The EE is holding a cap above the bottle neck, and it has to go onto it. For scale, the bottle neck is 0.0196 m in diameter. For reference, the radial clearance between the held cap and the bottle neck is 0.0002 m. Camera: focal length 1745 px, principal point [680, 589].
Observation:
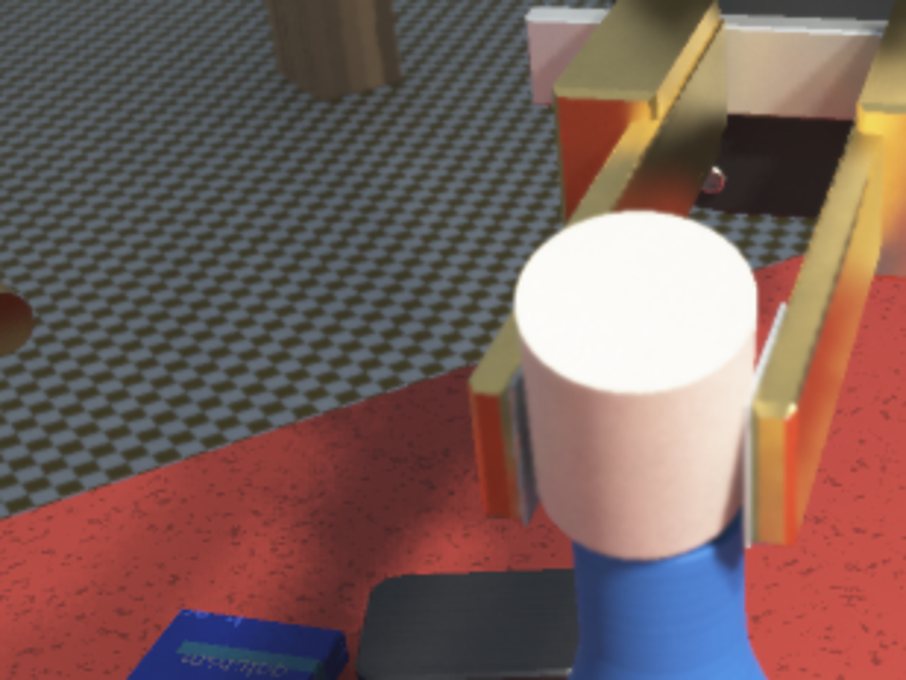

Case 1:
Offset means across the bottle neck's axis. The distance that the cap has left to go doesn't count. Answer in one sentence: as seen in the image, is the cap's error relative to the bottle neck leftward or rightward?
Its error is leftward.
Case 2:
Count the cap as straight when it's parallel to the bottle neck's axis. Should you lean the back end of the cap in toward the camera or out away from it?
away
